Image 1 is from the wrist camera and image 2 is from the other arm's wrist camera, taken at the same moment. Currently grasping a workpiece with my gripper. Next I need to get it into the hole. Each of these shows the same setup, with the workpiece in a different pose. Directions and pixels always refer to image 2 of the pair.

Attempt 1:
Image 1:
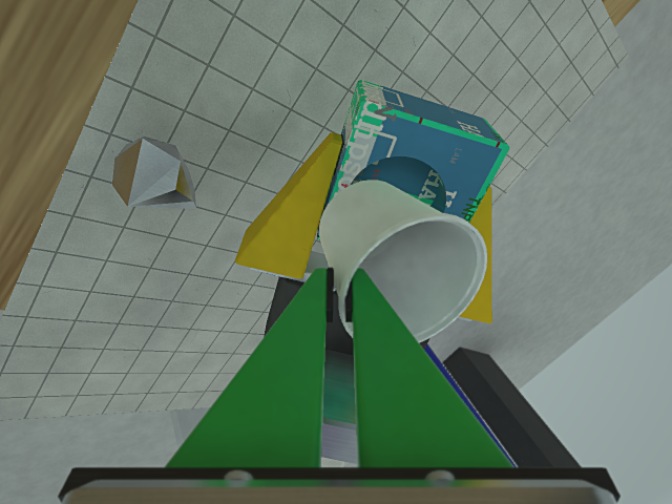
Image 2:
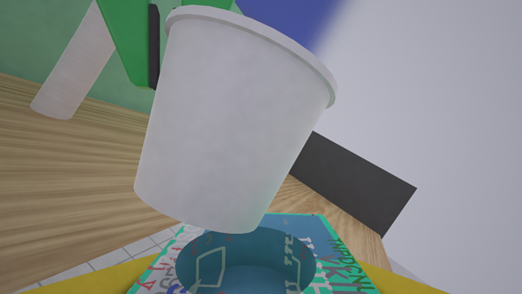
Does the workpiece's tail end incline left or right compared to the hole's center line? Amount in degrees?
right, 20°
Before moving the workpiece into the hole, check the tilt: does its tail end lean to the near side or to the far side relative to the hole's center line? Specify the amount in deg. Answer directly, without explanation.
far side, 3°
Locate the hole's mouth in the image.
x=247, y=254
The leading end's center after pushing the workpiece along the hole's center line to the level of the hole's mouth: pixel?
x=199, y=258

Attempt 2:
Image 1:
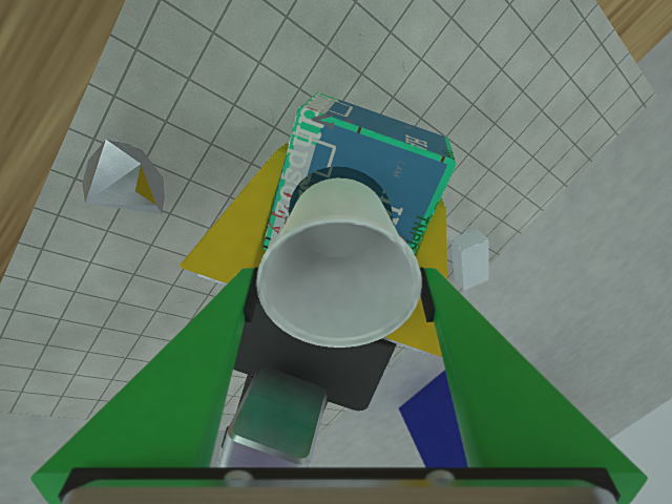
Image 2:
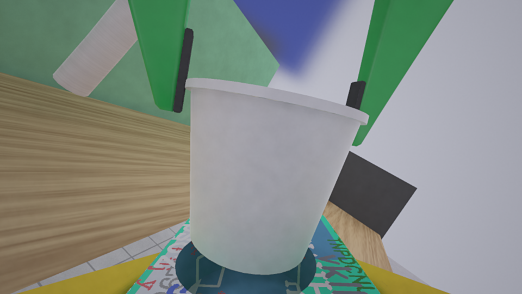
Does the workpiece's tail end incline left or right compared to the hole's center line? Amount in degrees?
right, 9°
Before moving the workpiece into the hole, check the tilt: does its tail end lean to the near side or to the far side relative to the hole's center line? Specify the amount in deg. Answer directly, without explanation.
near side, 3°
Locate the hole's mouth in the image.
x=247, y=254
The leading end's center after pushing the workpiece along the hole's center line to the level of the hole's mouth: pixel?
x=248, y=252

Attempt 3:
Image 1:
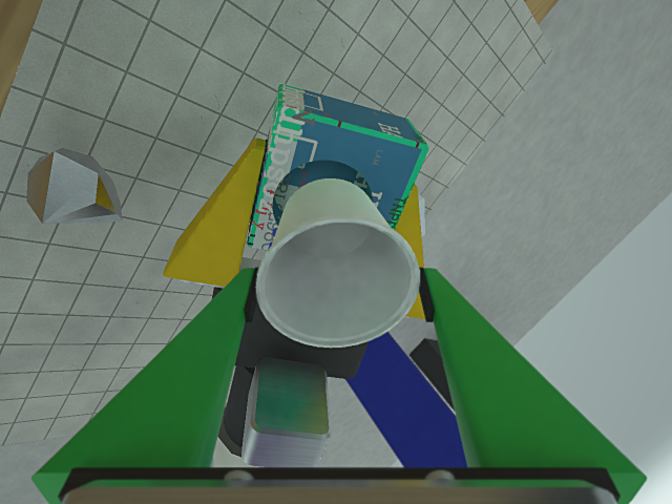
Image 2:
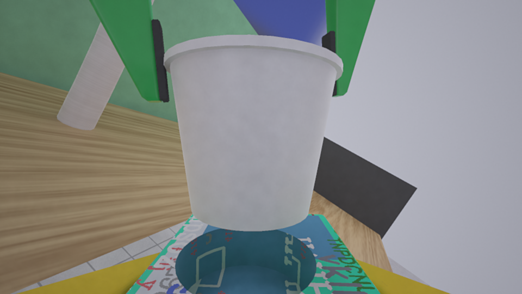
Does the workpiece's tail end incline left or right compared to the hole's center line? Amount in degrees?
0°
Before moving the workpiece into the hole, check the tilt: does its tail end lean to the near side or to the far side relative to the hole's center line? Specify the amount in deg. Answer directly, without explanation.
0°
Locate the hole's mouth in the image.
x=247, y=254
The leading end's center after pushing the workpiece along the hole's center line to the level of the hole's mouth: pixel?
x=249, y=250

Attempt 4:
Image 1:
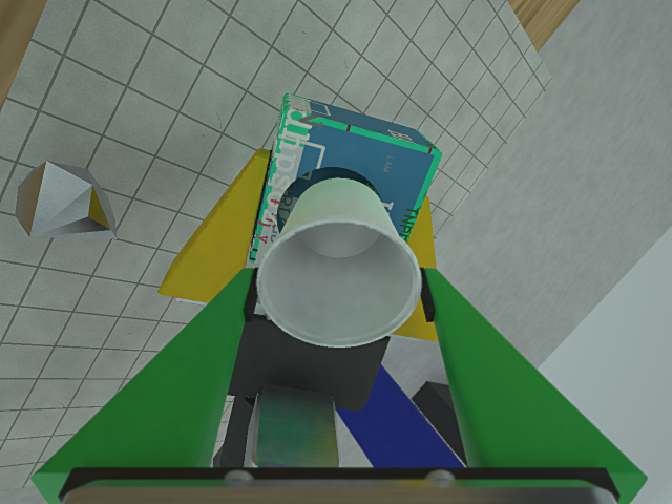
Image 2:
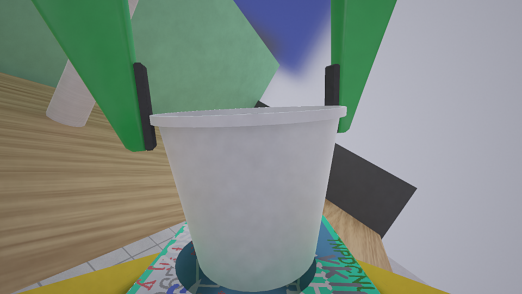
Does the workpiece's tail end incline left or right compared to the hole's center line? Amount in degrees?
left, 5°
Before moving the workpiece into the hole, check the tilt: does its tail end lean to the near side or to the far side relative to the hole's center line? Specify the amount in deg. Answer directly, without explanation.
near side, 7°
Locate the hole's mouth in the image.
x=247, y=254
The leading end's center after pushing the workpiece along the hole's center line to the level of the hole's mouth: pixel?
x=256, y=252

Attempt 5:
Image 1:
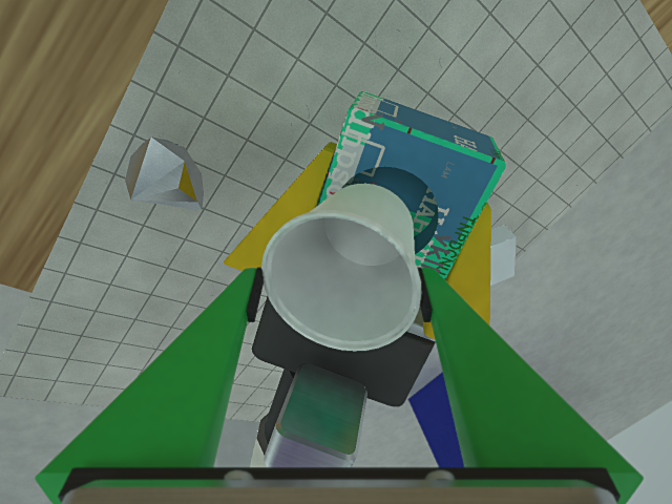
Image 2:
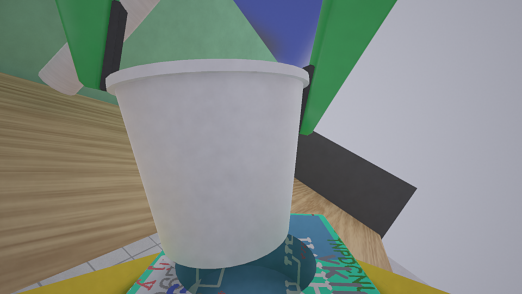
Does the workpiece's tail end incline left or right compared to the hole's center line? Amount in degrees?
left, 6°
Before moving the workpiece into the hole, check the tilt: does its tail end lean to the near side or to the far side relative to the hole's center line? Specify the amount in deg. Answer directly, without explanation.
near side, 2°
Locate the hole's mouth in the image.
x=247, y=254
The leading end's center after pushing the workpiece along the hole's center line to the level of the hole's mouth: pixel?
x=227, y=258

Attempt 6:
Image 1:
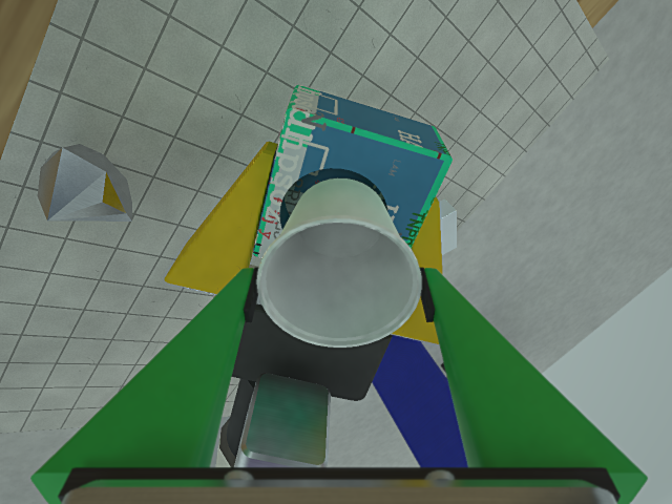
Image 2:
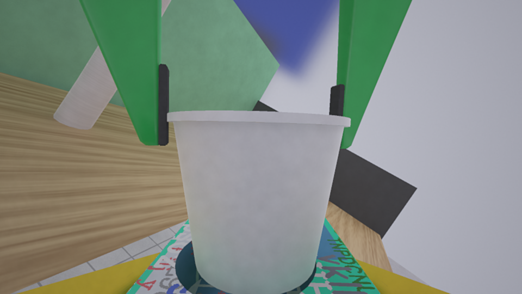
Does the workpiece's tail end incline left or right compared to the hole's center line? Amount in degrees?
0°
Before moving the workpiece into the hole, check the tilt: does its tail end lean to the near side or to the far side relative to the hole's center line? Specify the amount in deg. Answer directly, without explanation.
0°
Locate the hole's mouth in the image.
x=247, y=254
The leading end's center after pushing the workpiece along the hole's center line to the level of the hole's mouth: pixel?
x=255, y=254
